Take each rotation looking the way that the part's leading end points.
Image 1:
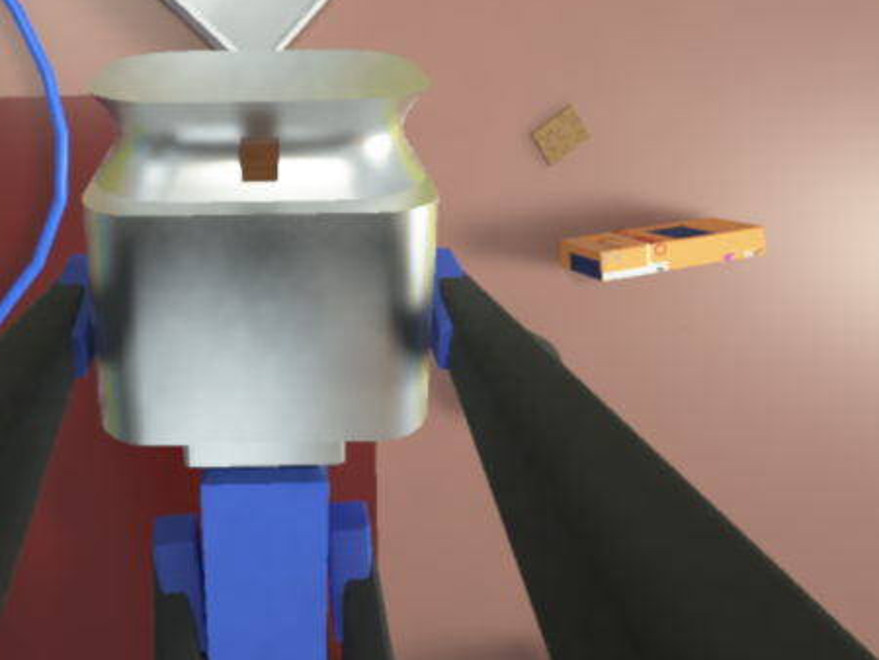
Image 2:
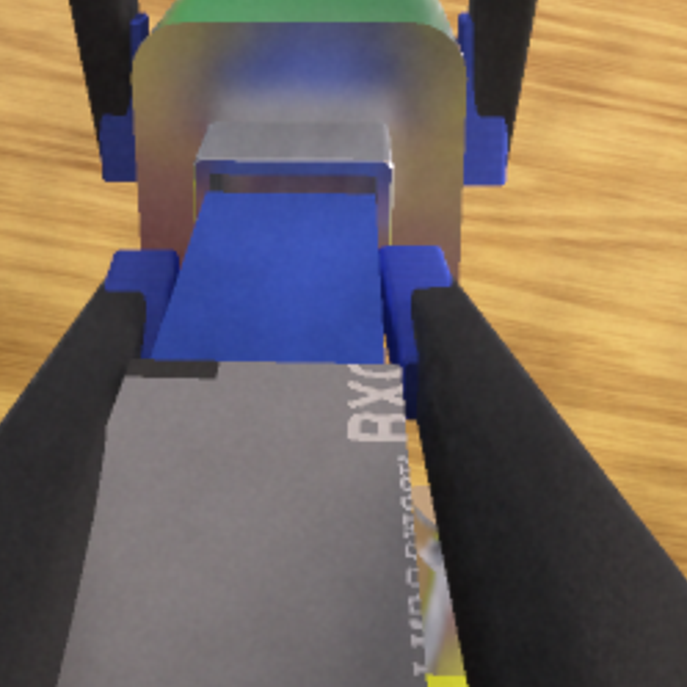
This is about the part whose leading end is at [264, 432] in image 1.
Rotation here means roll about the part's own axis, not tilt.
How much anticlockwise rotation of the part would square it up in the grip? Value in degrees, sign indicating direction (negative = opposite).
0
